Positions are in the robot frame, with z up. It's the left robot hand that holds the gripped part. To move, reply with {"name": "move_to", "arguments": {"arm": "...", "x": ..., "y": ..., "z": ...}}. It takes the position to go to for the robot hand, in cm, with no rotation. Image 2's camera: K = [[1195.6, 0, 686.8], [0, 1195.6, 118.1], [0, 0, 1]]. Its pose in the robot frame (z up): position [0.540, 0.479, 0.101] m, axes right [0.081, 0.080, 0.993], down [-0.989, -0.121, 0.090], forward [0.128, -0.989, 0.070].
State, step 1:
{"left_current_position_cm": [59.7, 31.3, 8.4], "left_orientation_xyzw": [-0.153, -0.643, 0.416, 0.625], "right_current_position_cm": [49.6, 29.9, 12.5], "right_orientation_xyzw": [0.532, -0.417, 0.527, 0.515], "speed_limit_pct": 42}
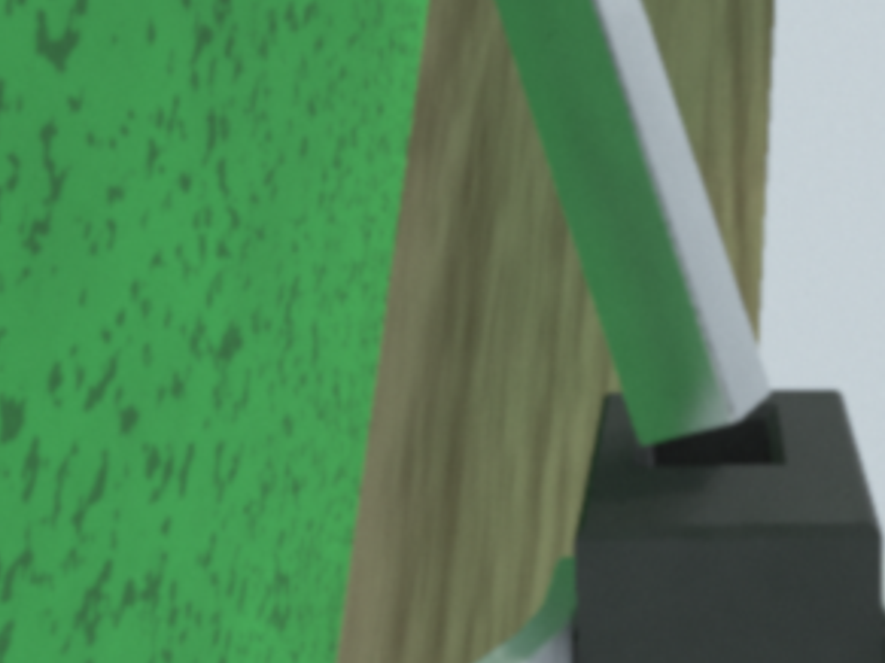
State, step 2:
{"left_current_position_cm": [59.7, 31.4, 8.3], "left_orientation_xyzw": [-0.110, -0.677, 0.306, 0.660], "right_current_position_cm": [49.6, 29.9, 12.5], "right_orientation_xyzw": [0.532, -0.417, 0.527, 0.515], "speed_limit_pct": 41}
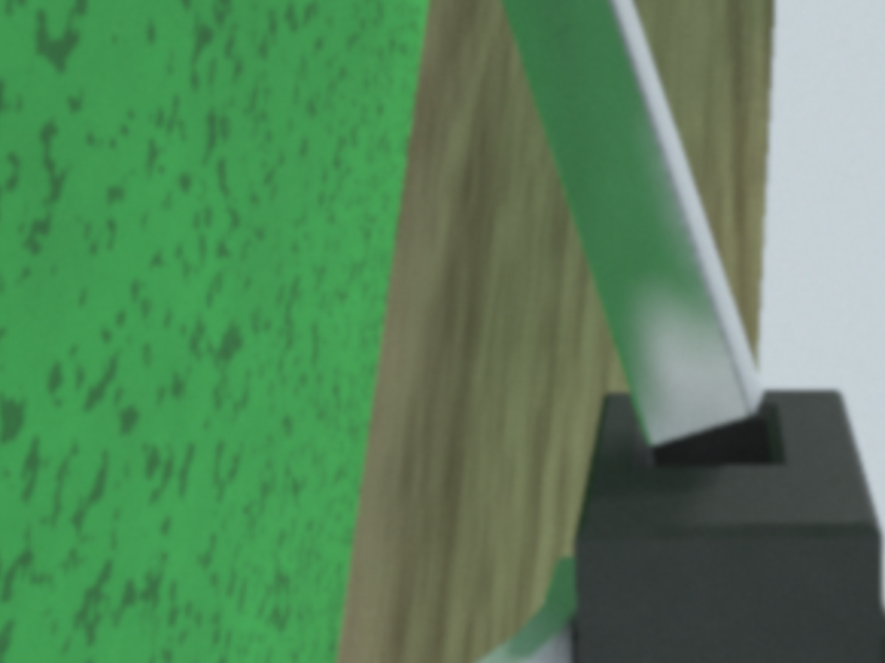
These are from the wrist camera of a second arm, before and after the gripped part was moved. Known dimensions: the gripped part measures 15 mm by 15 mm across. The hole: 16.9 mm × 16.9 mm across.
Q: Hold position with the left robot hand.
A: {"name": "move_to", "arguments": {"arm": "left", "x": 59.7, "y": 31.4, "z": 8.3}}
